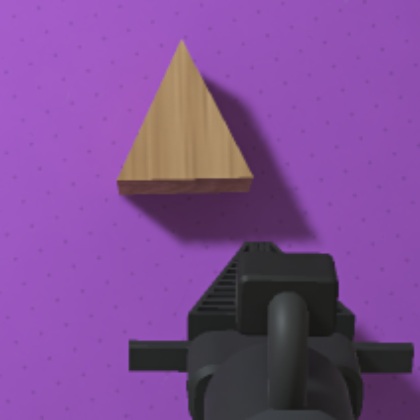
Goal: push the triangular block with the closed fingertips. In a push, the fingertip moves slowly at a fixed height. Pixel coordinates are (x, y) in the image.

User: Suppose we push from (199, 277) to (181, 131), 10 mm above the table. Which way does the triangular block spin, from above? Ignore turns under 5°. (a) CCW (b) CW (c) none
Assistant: c

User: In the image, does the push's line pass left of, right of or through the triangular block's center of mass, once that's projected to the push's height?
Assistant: Through it

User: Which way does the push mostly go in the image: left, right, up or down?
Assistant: up
